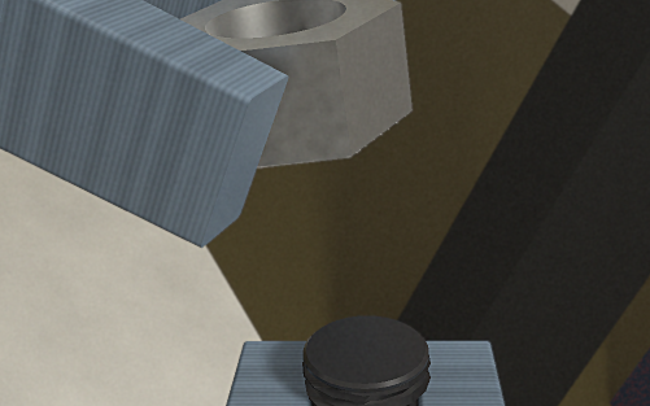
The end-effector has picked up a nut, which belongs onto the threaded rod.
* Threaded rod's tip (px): [365, 348]
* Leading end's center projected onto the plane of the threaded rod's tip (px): [301, 282]
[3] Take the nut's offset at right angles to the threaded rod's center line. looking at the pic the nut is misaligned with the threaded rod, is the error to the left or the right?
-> to the left
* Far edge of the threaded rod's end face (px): [363, 315]
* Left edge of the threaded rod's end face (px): [306, 350]
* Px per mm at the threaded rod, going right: 8.2
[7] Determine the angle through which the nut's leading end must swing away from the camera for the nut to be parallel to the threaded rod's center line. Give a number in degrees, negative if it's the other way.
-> 2
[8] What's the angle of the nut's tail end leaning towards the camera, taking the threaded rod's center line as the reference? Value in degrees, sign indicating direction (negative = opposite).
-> -2
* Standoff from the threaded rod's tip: 22.5 mm
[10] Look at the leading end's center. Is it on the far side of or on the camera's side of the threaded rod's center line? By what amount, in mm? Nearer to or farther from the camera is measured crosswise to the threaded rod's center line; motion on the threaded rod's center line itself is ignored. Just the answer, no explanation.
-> 16.0 mm to the far side
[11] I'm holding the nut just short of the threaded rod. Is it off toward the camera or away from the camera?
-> It's off away from the camera.
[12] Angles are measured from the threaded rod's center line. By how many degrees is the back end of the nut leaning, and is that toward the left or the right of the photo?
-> 6°, toward the left.
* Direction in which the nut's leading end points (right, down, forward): [0.11, 0.88, 0.47]
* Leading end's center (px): [293, 126]
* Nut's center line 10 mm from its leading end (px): [280, 47]
